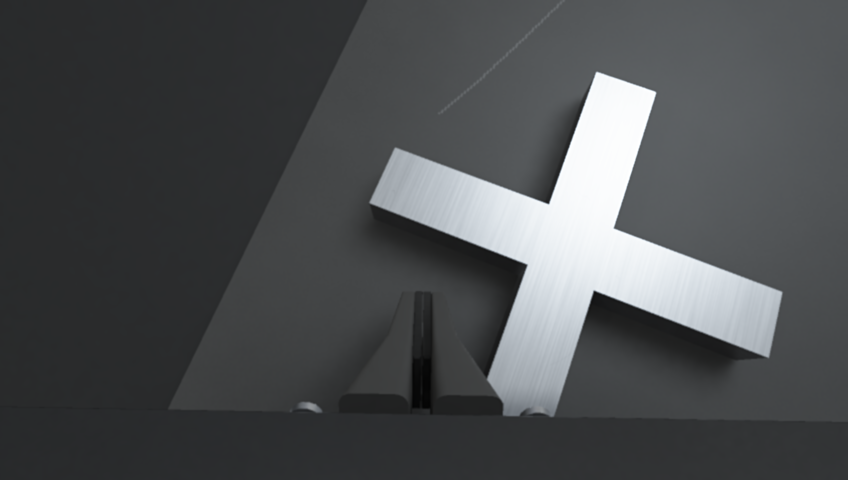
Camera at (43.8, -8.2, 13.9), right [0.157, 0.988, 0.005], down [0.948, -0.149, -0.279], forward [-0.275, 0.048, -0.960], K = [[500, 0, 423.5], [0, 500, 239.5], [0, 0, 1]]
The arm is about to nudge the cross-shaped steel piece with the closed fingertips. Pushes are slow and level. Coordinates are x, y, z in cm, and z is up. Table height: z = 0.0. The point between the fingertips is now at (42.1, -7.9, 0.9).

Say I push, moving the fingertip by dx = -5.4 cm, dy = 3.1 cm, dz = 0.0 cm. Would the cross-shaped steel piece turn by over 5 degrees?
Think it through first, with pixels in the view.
The push goes from (422, 314) to (498, 115).
In the view, it goes mostly up.
The center of mass is at (563, 252).
The push's line passes left of the center of mass.
Pushing up, left of the center of mass, turns it clockwise.
Answer: Yes
